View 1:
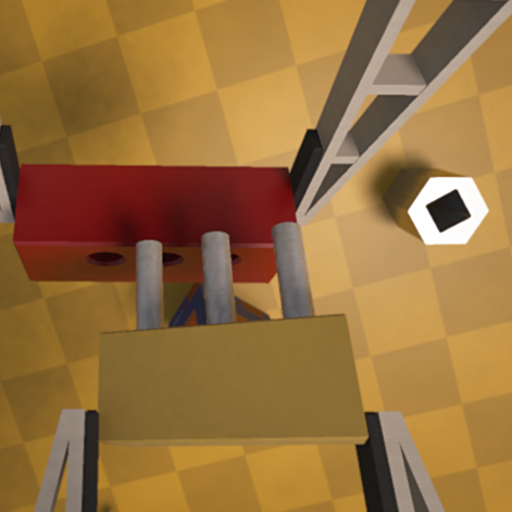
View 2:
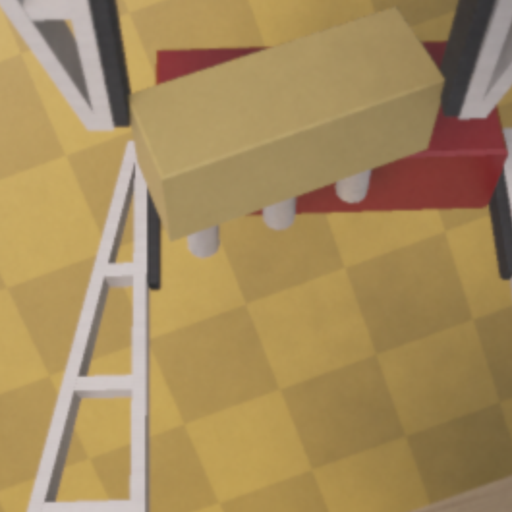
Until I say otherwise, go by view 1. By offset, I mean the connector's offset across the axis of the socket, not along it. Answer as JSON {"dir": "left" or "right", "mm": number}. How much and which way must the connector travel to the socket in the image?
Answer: {"dir": "left", "mm": 10}
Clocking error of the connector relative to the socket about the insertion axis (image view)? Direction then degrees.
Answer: CCW 20 deg
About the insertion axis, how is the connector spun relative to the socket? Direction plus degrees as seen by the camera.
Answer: CCW 20°
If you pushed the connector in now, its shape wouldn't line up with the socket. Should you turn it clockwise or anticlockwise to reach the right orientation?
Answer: Turn it clockwise.
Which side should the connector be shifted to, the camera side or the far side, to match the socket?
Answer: The far side, 18 mm.
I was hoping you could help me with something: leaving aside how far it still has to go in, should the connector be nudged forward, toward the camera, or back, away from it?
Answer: back
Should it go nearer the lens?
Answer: No
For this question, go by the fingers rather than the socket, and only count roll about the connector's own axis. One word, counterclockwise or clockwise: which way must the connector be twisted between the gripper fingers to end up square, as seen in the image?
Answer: clockwise
